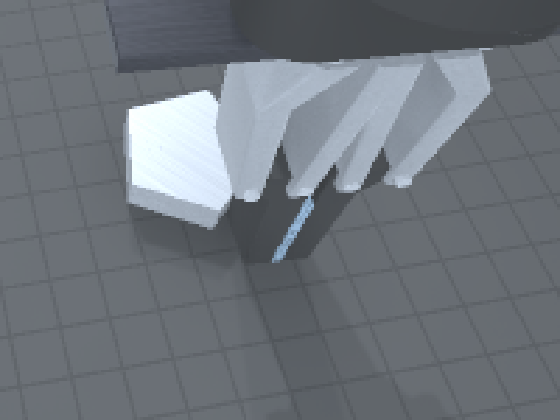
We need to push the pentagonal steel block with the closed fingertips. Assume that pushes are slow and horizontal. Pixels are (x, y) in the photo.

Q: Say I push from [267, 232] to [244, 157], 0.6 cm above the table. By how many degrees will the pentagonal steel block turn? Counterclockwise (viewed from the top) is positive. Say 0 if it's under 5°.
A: 31
